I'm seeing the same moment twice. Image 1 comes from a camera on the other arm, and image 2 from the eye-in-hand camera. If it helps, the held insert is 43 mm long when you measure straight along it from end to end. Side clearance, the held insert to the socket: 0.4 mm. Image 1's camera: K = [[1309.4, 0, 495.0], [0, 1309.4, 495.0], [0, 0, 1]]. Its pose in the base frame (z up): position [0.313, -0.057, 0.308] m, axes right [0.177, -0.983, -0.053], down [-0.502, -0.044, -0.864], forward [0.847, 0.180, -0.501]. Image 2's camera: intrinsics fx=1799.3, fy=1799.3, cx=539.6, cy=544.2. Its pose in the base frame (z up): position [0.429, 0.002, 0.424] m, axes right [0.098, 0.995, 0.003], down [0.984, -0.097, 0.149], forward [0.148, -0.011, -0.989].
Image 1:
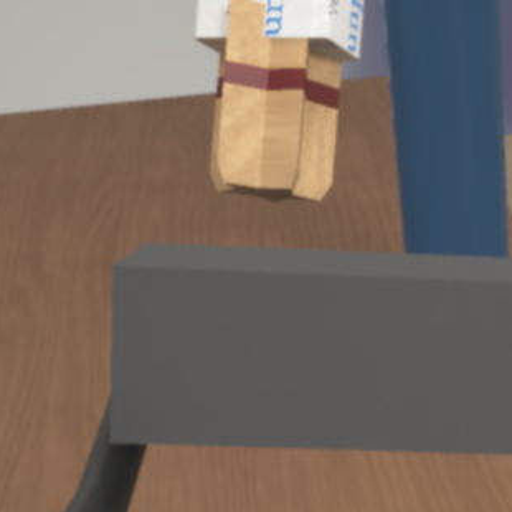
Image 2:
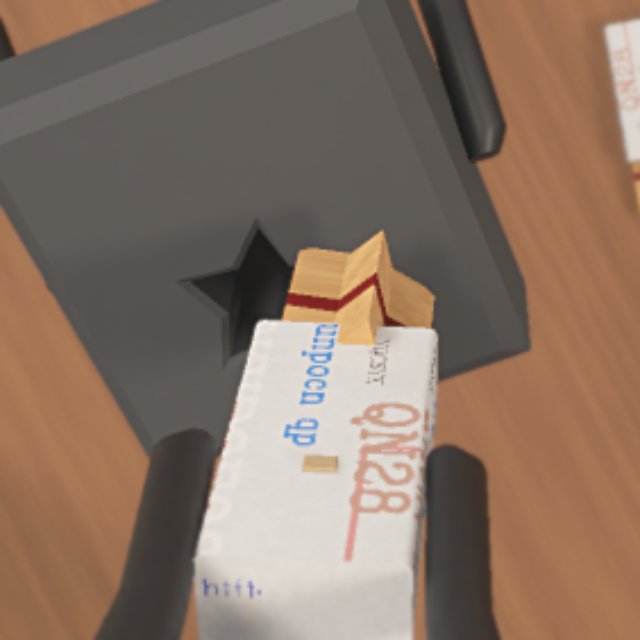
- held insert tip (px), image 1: (265, 193)
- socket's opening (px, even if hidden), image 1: (372, 278)
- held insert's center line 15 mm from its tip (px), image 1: (278, 32)
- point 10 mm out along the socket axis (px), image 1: (375, 174)
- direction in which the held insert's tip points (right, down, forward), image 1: [-0.09, 0.99, 0.06]
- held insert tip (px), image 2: (362, 283)
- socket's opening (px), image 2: (267, 302)
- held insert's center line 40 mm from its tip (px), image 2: (309, 574)
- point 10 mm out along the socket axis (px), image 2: (258, 358)
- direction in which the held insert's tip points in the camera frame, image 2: [0.01, -0.60, 0.80]
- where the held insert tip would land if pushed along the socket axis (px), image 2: (365, 244)
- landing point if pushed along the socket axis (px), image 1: (264, 271)
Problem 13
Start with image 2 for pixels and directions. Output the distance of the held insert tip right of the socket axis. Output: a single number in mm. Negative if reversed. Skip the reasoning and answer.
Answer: 7.8
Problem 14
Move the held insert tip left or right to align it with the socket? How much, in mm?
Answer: left, 7.8 mm
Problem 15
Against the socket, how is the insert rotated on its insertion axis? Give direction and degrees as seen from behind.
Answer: Clockwise 23°
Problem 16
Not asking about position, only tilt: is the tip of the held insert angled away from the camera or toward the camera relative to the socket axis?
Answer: toward
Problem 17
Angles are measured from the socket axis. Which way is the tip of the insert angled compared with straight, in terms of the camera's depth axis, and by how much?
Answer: Toward the camera, 2°
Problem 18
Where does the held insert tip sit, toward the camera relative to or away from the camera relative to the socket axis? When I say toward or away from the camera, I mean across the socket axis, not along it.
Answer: toward
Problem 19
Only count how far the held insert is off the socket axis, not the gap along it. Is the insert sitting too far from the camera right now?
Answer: No
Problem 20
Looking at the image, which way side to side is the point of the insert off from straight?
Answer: Right
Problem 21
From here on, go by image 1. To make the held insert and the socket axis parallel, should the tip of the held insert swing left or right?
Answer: right
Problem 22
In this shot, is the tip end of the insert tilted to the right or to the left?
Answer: It's tilted to the left.
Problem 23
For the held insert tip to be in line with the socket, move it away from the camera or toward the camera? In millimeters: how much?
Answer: away, 1.5 mm
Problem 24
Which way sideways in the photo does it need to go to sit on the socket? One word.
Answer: right
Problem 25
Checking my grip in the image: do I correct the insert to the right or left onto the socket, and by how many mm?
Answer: Right, 10.3 mm
